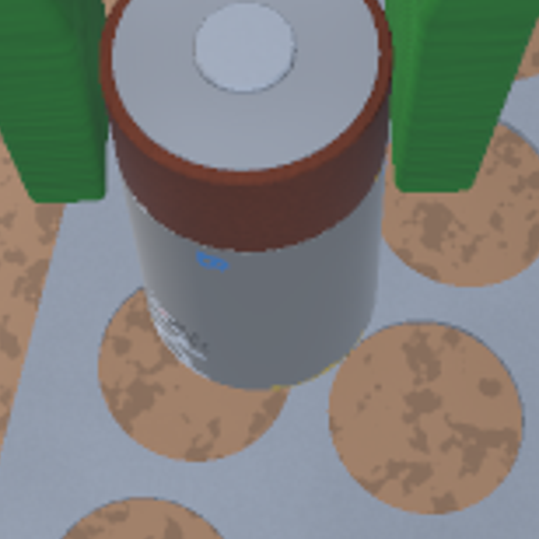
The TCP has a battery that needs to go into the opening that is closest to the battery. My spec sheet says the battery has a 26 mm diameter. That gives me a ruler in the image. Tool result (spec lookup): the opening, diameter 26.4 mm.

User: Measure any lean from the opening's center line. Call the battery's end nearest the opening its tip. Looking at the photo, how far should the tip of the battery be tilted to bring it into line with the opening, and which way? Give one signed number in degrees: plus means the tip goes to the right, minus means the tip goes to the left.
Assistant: -4.6°

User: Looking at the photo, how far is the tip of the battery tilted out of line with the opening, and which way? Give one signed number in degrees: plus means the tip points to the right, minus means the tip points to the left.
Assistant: 4.6°

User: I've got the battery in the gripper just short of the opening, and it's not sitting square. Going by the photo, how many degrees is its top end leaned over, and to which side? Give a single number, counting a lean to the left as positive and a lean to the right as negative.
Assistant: 4.6°

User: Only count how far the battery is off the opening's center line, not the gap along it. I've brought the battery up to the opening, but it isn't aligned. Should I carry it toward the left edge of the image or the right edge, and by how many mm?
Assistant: The left edge, 7 mm

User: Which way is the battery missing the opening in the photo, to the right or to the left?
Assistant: It's missing it to the right.

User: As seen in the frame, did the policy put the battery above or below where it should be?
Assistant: Below

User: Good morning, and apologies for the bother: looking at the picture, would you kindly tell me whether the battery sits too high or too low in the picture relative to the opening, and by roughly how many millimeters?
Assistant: Too low, by 1 mm

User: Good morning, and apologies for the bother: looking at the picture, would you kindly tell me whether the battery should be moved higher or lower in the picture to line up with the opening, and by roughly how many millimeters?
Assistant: Higher, by 1 mm

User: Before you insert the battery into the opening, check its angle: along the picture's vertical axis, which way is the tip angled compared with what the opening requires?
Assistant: Down

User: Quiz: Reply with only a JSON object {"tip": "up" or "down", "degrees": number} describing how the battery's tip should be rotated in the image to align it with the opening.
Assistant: {"tip": "up", "degrees": 7.6}
